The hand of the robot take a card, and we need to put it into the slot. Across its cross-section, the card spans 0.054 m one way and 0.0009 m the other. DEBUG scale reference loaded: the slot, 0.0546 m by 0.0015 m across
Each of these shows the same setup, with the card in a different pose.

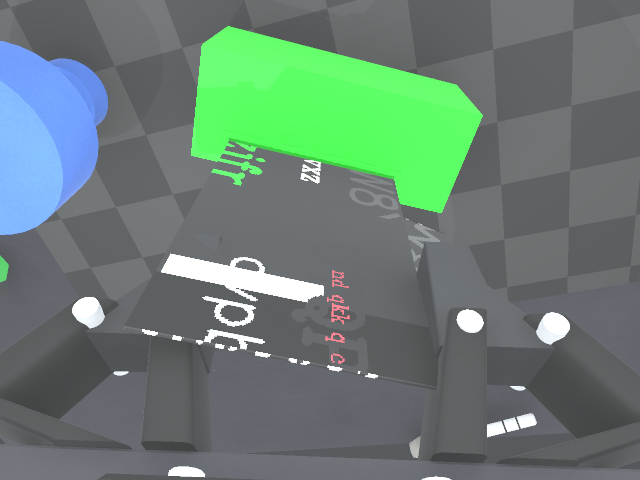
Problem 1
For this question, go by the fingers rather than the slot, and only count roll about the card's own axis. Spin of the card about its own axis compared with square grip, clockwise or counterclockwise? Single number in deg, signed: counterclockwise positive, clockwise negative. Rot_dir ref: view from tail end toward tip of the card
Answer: -12
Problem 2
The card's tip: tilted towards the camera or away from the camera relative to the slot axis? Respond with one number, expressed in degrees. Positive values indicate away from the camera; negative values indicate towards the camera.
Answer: 0

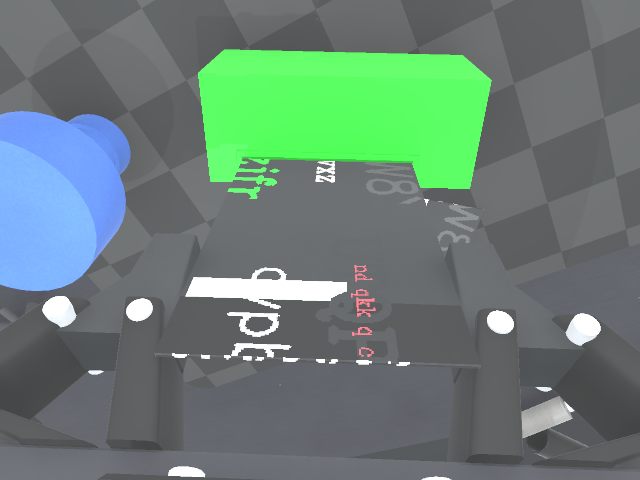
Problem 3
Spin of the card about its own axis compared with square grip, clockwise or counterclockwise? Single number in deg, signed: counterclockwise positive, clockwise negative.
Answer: 0
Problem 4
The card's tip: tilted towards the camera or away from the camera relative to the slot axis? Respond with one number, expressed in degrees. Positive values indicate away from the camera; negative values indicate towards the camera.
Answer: 0

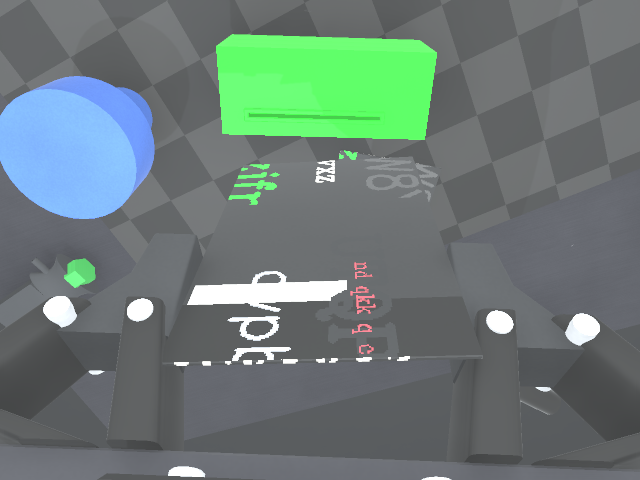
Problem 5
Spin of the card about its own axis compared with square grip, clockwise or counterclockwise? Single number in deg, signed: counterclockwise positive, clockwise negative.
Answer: 5
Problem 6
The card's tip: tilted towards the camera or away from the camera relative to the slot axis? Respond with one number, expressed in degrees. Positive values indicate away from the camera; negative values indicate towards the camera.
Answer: -2

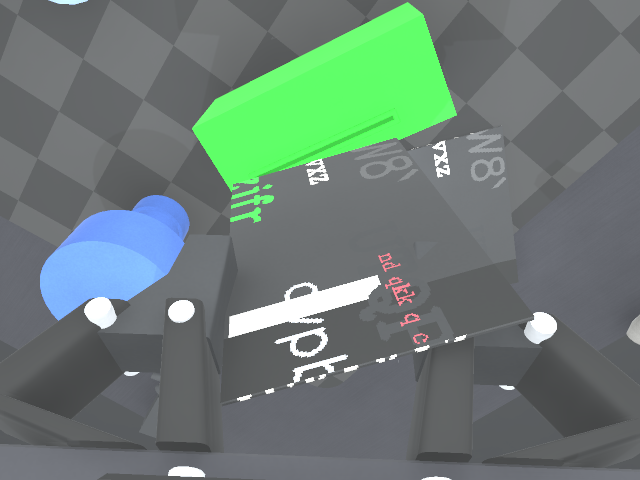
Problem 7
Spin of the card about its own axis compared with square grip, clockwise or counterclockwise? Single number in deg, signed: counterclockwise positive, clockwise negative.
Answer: 15
